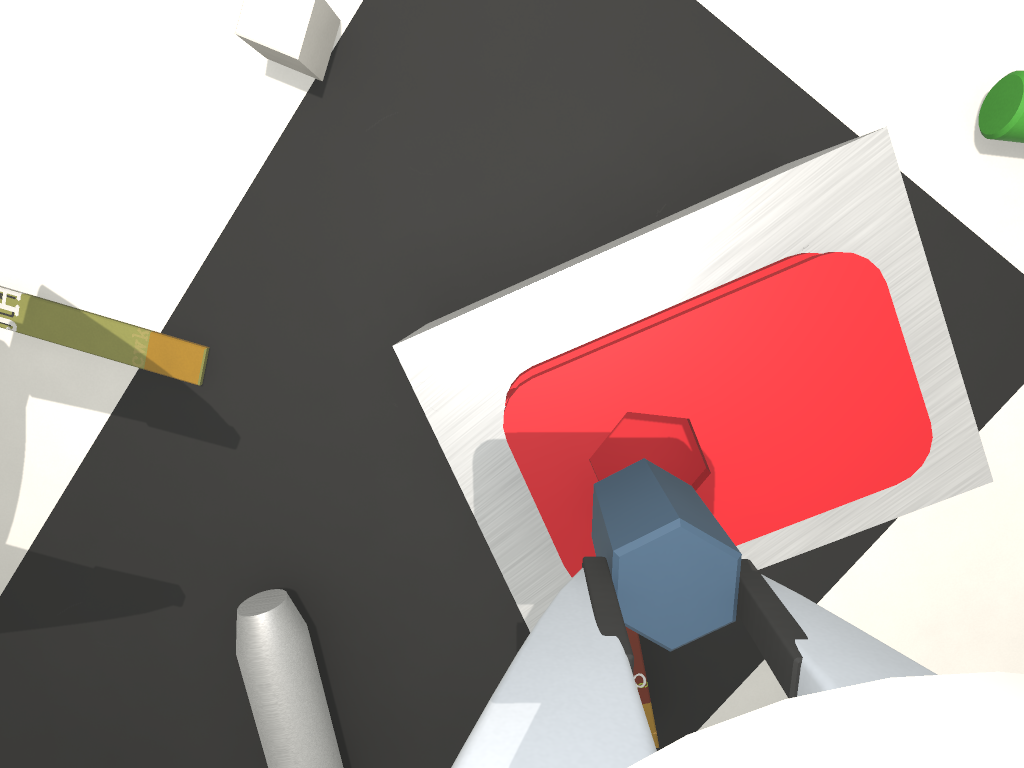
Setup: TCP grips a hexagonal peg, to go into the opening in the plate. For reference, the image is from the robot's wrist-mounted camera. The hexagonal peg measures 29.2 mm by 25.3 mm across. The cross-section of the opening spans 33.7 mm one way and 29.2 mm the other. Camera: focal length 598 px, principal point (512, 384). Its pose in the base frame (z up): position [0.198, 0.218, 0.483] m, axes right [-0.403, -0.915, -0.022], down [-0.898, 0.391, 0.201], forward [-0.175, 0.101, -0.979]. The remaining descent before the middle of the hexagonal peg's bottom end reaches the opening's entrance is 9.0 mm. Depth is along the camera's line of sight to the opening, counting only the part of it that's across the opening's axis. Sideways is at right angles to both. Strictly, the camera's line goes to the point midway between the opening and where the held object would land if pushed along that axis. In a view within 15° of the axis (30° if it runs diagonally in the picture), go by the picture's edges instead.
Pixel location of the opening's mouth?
(649, 466)

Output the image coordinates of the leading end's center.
(640, 509)

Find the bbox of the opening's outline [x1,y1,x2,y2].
[591, 412, 708, 518]

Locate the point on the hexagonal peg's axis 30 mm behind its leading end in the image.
(665, 565)

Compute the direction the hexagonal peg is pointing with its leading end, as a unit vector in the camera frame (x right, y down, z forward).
[0.03, -0.19, 0.98]

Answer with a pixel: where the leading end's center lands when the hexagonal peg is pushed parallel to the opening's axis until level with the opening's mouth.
(634, 496)

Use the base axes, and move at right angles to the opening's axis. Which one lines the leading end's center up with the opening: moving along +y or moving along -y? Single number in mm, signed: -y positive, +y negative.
7.2

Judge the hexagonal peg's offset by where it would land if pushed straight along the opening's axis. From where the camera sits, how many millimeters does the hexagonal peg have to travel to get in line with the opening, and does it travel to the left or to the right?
7.7 mm, to the right

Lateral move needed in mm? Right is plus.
7.7 mm

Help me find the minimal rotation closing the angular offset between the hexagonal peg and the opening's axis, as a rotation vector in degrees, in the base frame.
[0, -1, 0]

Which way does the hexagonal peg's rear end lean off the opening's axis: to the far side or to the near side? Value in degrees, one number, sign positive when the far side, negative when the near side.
-1

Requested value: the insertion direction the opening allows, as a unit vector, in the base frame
[0.00, 0.00, -1.00]

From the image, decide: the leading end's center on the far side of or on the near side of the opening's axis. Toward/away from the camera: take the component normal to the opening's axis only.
Far side

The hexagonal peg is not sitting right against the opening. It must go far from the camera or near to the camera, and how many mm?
Near to the camera, by 5.9 mm.
